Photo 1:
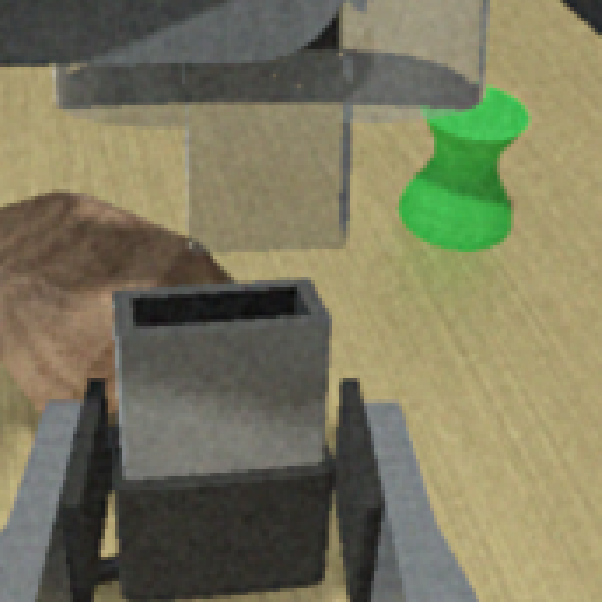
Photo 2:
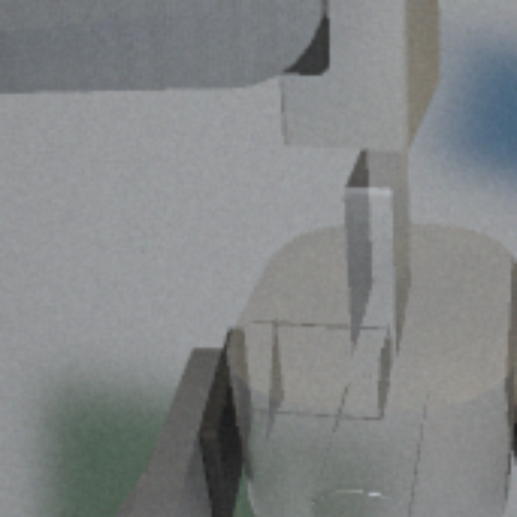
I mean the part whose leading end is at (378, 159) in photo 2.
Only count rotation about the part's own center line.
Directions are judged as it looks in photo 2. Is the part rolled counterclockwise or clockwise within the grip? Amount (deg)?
7.6° clockwise
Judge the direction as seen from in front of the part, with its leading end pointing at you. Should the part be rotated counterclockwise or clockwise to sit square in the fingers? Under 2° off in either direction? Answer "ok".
counterclockwise
